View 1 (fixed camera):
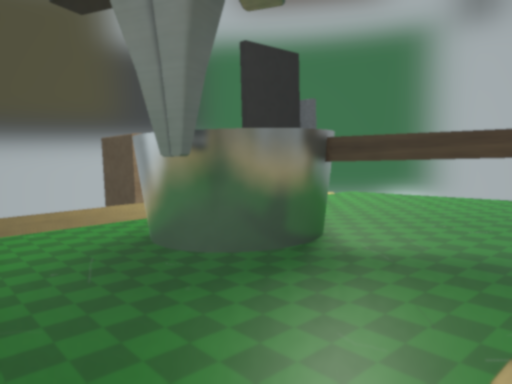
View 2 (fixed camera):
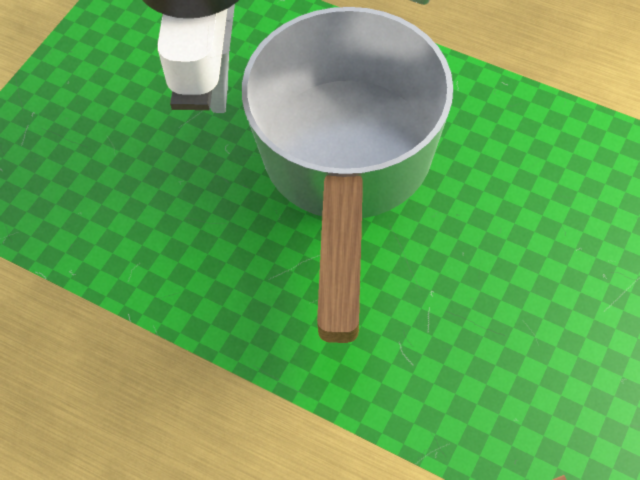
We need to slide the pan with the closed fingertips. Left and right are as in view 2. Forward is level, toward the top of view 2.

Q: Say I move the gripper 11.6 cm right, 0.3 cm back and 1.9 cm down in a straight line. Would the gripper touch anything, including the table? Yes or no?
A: Yes
